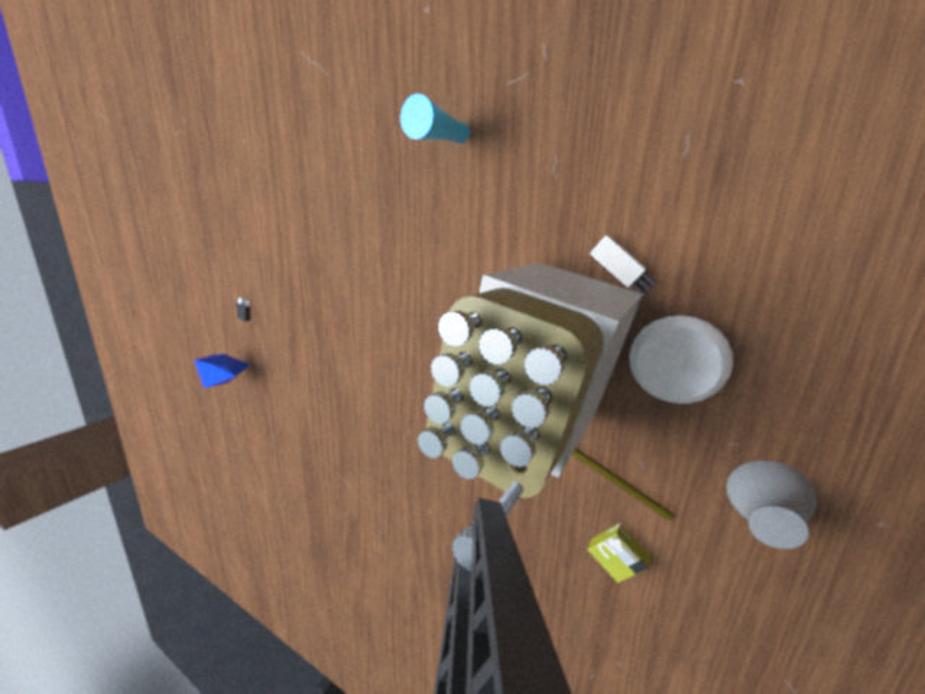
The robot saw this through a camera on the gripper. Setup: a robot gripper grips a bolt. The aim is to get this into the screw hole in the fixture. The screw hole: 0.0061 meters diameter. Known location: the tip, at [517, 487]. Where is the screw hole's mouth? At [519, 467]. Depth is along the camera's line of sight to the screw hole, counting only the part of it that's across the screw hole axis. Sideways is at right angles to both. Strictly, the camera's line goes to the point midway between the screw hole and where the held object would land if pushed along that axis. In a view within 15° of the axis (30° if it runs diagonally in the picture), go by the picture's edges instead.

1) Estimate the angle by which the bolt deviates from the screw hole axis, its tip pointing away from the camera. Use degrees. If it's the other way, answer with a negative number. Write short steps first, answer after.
If it were straight, the bolt would be seen about 41° from end-on
It's seen about 39° from end-on
Its rear end leans 41 - 39 = 2° closer to the camera, so its tip points farther from the camera
So: 2
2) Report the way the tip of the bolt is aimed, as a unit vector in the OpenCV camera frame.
[0.50, -0.23, 0.84]
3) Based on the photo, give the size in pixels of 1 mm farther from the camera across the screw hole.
2.0
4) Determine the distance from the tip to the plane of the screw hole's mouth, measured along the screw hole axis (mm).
11.2 mm
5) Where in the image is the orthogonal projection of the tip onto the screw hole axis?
[507, 482]
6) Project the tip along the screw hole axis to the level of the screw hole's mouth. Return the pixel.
[528, 471]
